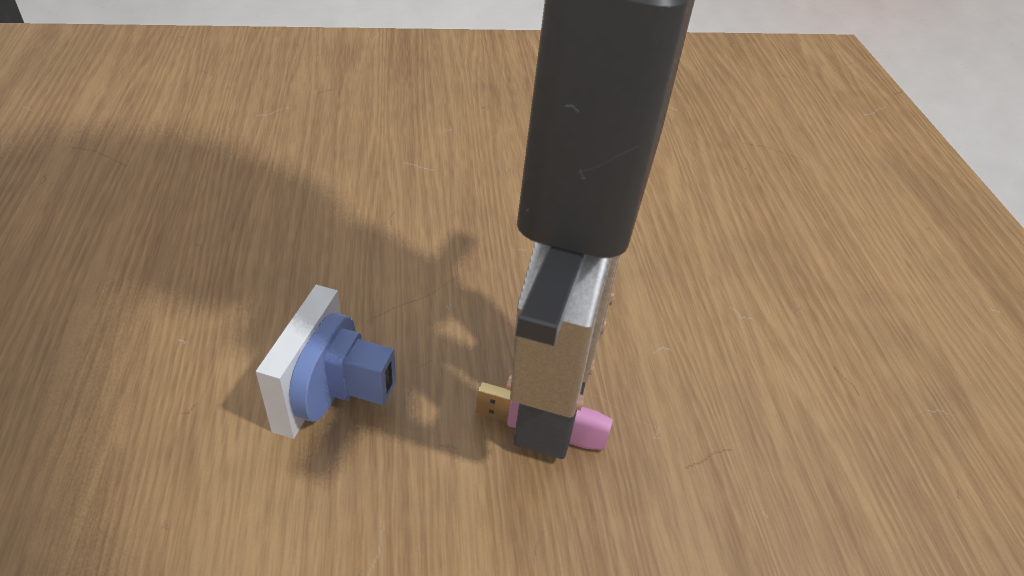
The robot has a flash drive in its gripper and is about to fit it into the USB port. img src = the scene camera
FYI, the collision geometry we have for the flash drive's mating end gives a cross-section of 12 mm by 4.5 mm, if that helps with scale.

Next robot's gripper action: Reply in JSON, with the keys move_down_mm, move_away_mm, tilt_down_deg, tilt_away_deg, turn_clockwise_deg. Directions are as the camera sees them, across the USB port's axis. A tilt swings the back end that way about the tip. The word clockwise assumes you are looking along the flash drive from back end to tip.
{"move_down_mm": 1.9, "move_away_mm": -12.1, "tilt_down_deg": 0, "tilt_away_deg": 0, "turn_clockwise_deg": -5}
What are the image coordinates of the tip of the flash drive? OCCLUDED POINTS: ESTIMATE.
[478, 397]
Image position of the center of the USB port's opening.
[388, 377]
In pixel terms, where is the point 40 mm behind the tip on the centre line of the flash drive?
[589, 429]
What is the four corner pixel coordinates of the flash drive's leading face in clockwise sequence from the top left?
[481, 381], [479, 404], [475, 413], [477, 390]
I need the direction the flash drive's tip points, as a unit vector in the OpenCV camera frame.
[-0.96, -0.25, 0.15]
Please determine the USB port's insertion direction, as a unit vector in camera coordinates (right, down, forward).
[-0.96, -0.25, 0.15]
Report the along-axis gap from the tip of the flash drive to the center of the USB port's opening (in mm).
29.6 mm
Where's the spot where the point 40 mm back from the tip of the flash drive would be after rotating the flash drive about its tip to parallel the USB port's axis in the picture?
[589, 429]
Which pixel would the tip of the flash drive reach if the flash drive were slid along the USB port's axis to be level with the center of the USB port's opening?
[399, 374]
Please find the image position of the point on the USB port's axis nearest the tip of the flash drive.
[471, 401]
